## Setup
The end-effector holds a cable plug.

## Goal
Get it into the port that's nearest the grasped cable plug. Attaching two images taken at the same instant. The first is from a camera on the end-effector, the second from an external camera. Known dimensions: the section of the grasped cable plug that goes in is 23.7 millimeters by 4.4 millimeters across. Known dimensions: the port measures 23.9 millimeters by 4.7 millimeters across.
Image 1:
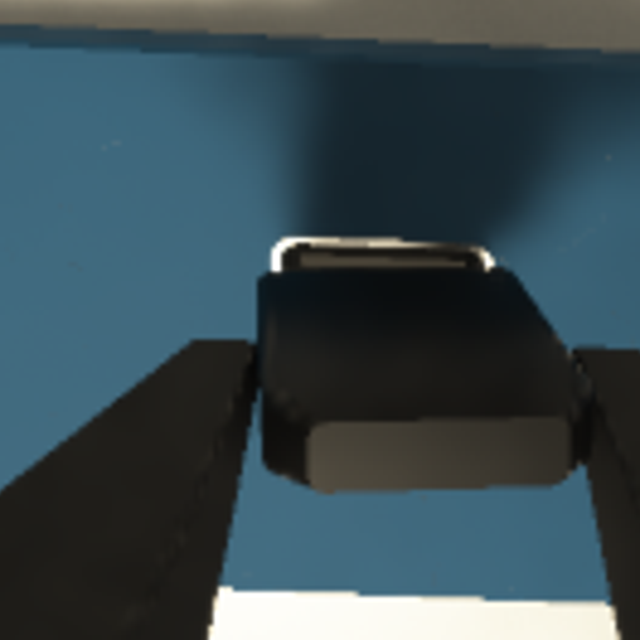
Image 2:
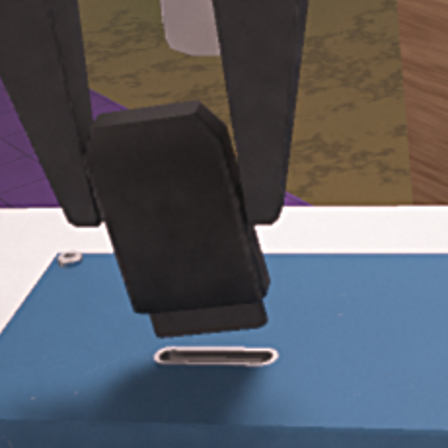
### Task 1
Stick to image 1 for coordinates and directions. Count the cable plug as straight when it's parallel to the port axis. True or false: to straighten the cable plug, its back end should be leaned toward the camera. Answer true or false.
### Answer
false
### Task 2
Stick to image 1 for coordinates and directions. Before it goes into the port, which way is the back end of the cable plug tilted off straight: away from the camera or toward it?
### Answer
The back end is tilted 5° toward the camera.
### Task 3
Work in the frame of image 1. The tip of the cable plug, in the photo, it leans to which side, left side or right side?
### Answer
left
